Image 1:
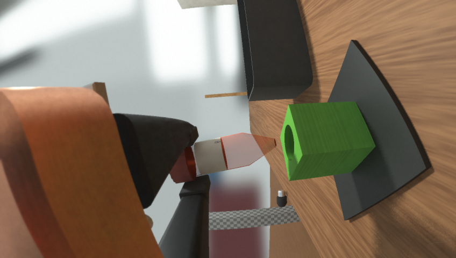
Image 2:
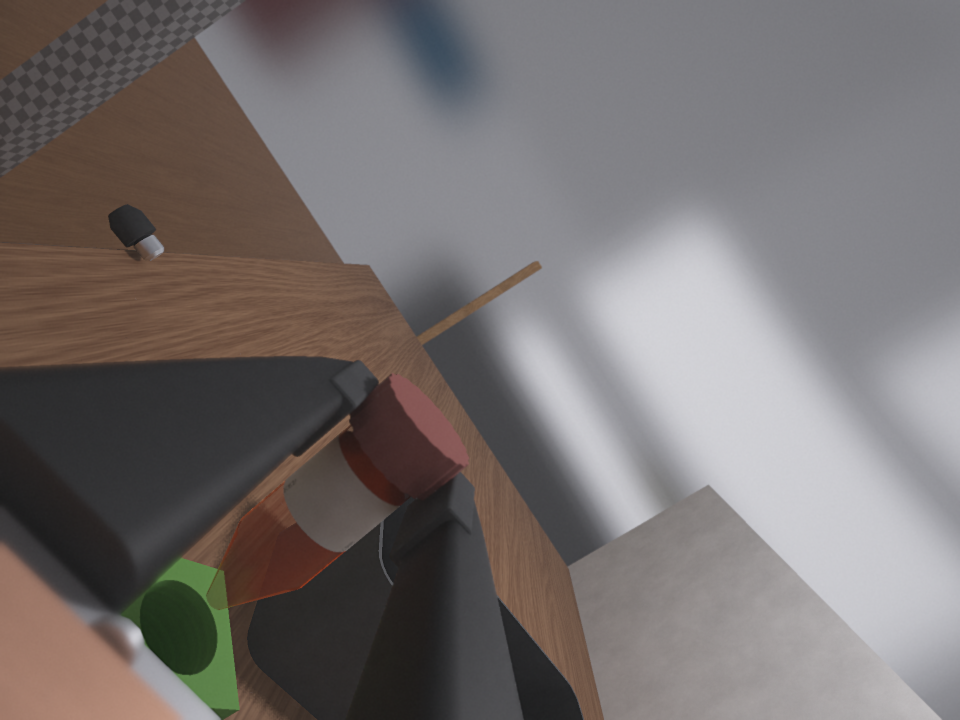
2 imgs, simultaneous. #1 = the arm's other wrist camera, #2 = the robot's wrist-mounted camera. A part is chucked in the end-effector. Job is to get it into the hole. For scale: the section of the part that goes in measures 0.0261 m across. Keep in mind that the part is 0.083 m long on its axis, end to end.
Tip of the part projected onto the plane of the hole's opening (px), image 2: (188, 616)
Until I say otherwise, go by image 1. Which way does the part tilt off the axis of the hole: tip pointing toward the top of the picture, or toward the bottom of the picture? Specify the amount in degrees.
8 deg up
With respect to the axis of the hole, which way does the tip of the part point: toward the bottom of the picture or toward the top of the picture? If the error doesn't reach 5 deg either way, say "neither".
Up
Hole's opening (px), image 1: (288, 142)
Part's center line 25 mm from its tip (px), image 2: (278, 546)
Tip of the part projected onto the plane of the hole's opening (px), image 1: (287, 141)
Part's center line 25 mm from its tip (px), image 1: (244, 149)
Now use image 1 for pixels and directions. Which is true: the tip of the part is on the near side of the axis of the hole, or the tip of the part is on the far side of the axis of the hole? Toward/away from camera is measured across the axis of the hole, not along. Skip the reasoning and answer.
Far side
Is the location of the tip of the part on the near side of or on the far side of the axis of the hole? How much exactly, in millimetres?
4.3 mm to the far side
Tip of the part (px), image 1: (275, 142)
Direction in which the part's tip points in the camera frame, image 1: [0.98, -0.21, -0.04]
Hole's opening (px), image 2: (180, 625)
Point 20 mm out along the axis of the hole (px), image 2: (237, 590)
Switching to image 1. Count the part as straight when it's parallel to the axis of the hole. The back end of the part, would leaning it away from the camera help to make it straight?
No
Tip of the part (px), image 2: (215, 599)
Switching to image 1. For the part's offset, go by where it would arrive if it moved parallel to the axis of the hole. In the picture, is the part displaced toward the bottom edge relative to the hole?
No
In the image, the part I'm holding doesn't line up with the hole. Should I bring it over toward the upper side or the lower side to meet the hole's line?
lower
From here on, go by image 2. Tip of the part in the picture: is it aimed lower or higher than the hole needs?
lower
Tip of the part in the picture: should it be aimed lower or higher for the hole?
higher
